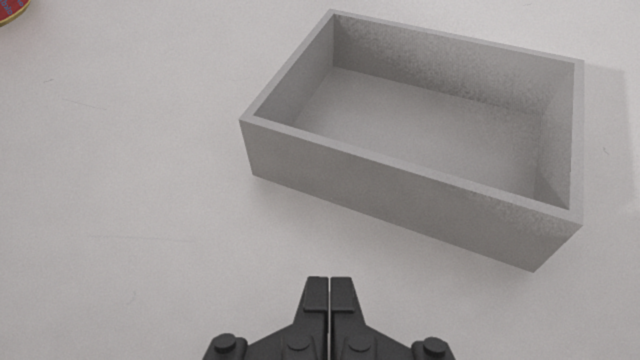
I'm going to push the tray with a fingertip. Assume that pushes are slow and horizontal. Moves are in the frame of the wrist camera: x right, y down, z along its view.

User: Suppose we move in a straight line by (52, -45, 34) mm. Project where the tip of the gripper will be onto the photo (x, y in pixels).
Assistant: (463, 163)

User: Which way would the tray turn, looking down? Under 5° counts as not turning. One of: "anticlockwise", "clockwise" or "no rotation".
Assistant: anticlockwise
